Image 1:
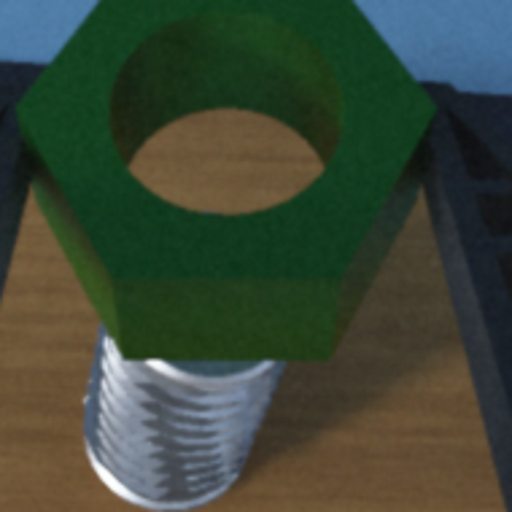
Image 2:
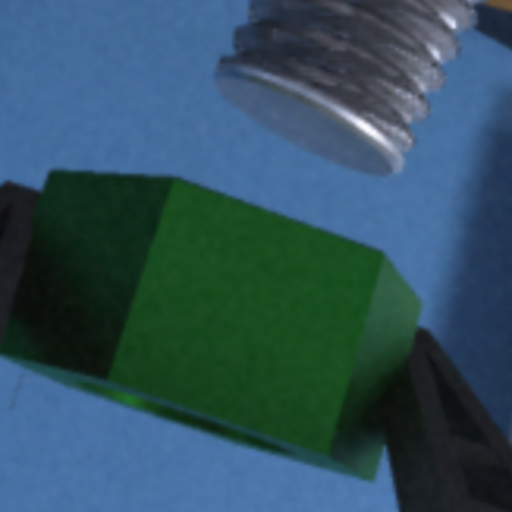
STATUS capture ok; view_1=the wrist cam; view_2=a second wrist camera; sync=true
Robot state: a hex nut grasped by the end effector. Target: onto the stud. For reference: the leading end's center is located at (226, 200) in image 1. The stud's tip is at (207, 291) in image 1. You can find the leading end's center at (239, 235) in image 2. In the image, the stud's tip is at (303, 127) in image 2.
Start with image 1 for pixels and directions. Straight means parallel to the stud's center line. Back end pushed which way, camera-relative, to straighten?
Away from the camera.
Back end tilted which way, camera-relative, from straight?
Toward the camera.
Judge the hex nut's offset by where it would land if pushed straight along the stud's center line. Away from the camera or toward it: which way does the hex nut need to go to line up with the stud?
toward
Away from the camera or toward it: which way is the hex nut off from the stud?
away
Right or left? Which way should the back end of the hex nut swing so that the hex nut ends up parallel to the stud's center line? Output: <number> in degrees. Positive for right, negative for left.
7.7
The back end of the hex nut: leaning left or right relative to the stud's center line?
left
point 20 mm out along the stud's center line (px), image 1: (234, 201)
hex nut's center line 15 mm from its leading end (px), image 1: (226, 134)
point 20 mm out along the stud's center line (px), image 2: (219, 291)
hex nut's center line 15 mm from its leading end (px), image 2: (198, 368)
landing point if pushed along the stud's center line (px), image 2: (293, 131)
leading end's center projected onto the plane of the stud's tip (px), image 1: (209, 259)
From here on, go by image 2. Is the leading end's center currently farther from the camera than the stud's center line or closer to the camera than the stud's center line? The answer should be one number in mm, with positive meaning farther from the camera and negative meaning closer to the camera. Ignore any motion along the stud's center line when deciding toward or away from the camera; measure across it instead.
4.3
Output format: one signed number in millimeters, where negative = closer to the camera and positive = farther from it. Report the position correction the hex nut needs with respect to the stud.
-4.3
